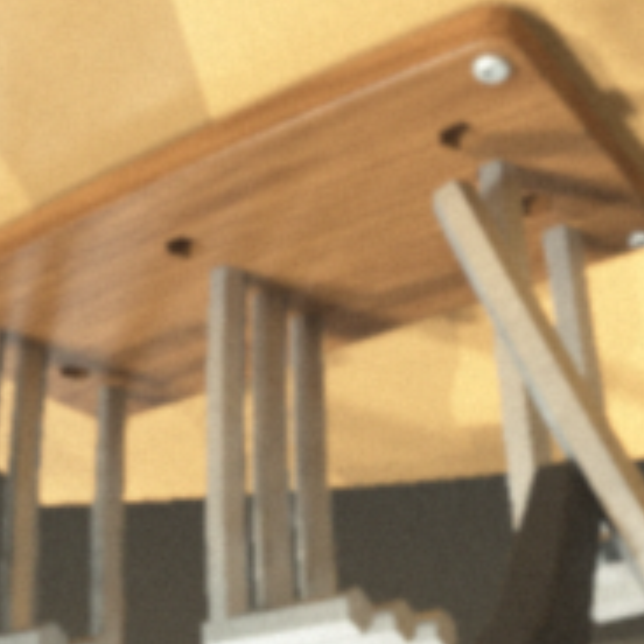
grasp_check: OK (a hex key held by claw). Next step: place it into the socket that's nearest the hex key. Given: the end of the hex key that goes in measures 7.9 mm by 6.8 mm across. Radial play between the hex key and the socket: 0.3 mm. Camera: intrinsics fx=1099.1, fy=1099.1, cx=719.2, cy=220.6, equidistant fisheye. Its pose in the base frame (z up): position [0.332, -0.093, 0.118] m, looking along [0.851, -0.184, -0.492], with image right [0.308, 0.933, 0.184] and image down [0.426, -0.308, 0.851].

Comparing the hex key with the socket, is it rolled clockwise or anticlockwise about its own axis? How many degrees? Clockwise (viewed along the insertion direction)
Unclear from this view: somewhere between 27° clockwise and 3° anticlockwise. I'd look again from closer, or from another side.
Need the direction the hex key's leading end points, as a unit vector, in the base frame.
[-0.02, -0.35, -0.94]
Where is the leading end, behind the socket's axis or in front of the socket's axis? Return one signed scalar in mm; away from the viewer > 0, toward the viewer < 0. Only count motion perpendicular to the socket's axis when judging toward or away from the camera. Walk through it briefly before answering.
Leading end at (452, 194), socket at (461, 136)
Gap along the axis ≈ 10.4 mm
Pushed straight in, it lands at (448, 142)
Its miss has a component of 4.7 px away from the viewer
Scale that way ≈ 3.47 px/mm
Offset = 4.7 / 3.47 = 1.4 mm
So: 1.4
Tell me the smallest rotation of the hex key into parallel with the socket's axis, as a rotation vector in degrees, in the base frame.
[21, -1, 0]
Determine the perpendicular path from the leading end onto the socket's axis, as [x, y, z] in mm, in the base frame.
[-0.2, 2.6, 0.0]
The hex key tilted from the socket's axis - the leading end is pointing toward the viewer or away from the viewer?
Away
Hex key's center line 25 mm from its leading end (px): (513, 308)
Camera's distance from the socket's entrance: 18.6 cm
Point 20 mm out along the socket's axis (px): (469, 239)
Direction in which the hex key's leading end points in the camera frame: [-0.51, -0.70, 0.50]
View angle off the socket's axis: 54°
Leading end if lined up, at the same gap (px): (465, 188)
